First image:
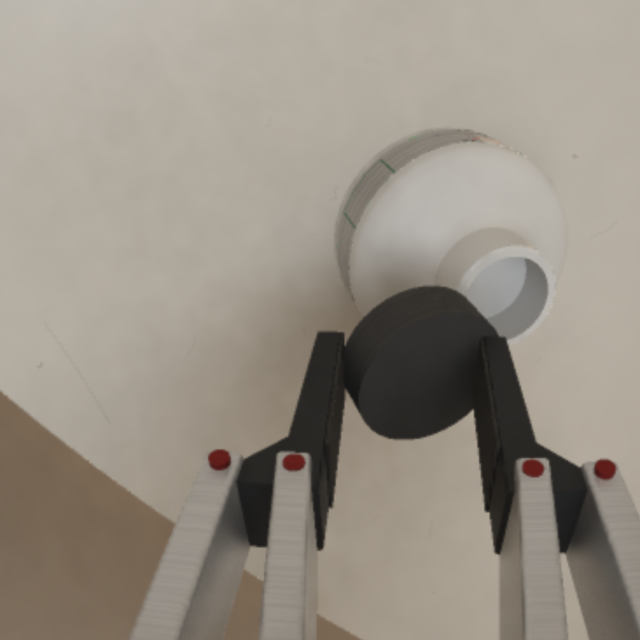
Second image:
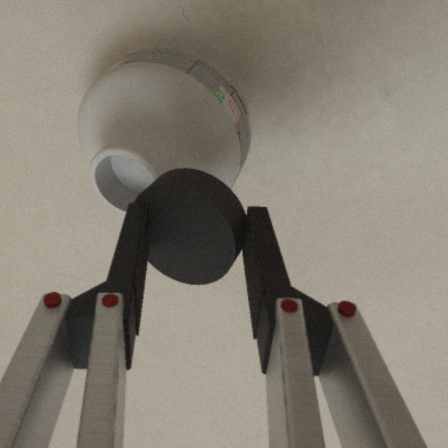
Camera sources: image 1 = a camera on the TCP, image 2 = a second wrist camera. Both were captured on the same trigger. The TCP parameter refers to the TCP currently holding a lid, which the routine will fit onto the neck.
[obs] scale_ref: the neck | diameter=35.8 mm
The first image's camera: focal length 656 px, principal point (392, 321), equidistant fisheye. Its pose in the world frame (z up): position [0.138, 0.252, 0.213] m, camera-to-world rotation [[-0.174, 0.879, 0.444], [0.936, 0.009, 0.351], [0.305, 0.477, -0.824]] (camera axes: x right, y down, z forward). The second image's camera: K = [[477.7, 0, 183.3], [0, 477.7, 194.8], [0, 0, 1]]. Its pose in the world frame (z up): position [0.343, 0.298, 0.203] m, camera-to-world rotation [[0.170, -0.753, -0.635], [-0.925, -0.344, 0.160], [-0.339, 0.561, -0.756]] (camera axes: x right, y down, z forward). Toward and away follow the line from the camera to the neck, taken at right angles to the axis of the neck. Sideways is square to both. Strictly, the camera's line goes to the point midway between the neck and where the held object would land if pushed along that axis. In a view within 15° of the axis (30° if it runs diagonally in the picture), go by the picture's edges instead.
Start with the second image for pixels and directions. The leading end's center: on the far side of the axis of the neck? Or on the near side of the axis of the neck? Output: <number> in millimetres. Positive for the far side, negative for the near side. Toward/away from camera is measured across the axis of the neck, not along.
-19
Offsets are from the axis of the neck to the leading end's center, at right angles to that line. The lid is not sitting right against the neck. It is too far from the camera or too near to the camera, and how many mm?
Too near to the camera, by 19 mm.
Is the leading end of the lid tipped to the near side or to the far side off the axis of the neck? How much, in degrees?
far side, 2°
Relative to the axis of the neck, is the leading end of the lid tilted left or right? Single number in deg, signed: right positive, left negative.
8
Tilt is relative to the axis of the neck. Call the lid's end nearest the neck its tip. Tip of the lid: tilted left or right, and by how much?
Right by 8°
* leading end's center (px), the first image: (411, 350)
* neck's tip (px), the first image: (506, 300)
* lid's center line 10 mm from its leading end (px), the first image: (427, 372)
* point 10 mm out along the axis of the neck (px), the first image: (521, 315)
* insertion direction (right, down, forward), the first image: [-0.30, -0.48, 0.82]
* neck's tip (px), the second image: (126, 185)
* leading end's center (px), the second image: (195, 218)
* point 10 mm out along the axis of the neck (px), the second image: (115, 198)
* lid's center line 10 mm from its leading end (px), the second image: (184, 231)
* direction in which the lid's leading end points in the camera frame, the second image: [0.43, -0.45, 0.78]
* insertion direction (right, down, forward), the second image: [0.34, -0.56, 0.76]
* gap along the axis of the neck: 14 mm
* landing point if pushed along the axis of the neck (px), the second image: (206, 197)
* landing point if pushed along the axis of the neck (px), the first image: (395, 325)
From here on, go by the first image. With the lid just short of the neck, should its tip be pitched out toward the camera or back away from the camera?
Back away from the camera
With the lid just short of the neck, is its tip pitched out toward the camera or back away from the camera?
Out toward the camera
